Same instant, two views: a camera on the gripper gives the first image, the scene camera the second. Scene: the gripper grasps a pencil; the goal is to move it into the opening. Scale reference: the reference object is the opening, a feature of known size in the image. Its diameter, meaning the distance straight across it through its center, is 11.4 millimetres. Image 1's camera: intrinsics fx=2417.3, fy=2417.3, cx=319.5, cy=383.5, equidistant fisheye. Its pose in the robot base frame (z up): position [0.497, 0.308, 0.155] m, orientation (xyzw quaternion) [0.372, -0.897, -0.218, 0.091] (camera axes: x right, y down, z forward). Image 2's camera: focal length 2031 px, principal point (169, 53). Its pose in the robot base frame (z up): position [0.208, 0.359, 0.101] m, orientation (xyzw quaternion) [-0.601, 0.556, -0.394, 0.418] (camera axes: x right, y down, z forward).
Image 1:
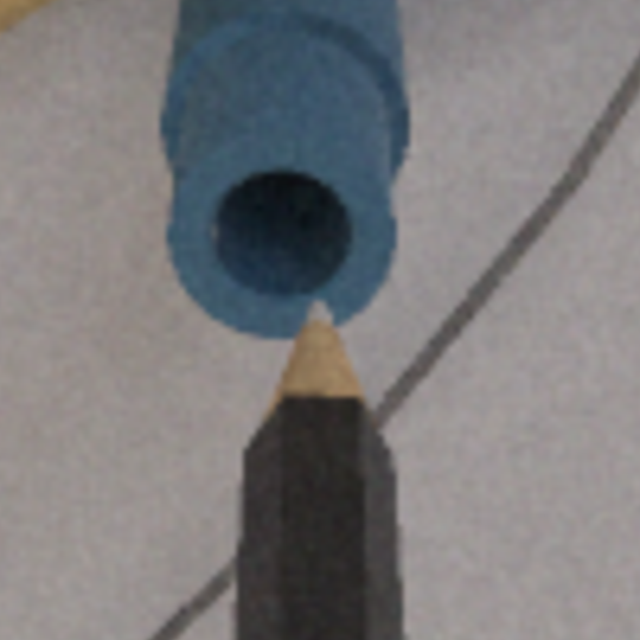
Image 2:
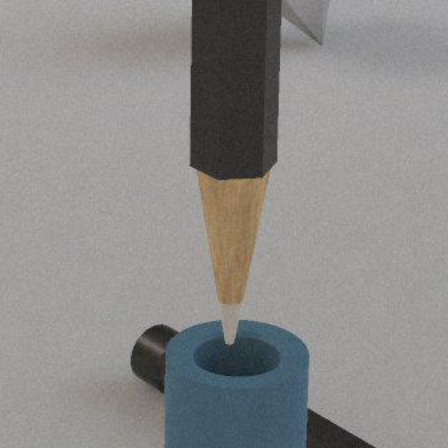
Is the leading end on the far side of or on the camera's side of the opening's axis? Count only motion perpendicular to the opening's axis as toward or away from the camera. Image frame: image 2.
camera's side
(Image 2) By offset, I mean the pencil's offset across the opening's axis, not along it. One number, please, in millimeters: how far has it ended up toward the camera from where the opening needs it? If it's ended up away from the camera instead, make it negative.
+5.0 mm
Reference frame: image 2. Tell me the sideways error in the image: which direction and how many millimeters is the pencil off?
Left, 1.0 mm
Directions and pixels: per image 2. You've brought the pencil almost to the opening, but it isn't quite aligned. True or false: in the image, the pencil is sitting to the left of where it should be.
True
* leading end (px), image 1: (318, 305)
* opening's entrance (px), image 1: (281, 237)
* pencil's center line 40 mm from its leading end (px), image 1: (319, 565)
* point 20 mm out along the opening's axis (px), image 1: (278, 346)
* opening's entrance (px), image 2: (237, 353)
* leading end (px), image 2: (229, 342)
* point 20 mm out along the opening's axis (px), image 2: (240, 212)
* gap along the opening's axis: 4.2 mm
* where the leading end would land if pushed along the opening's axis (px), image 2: (229, 371)
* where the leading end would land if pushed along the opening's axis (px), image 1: (318, 284)
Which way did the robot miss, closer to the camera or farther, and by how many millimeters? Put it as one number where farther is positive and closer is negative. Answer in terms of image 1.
+4.1 mm
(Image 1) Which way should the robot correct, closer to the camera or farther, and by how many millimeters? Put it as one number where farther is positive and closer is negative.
-4.1 mm
